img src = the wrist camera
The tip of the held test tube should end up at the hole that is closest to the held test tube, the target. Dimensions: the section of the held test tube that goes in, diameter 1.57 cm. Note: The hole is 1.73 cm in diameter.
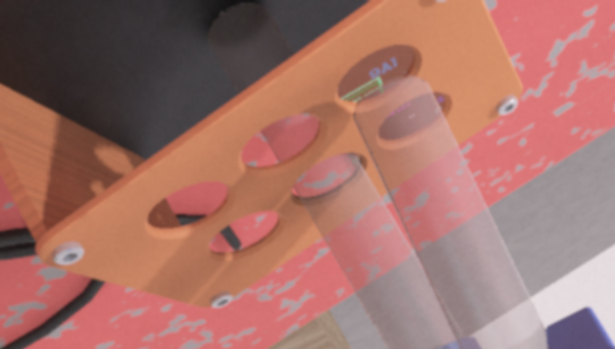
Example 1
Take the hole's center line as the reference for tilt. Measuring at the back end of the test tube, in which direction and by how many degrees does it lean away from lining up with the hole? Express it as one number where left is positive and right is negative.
+6.2°
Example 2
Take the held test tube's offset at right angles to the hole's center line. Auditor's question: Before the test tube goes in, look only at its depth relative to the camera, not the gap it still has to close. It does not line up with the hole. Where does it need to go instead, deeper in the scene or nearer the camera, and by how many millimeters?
Deeper in the scene, 5.6 mm
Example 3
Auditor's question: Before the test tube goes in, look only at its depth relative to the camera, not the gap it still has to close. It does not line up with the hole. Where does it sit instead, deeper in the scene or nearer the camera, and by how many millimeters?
Nearer the camera, 5.6 mm
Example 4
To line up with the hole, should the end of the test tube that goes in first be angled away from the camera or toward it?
away
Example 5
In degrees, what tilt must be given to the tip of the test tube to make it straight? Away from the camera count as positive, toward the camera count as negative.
+2.8°
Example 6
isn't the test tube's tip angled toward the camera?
yes
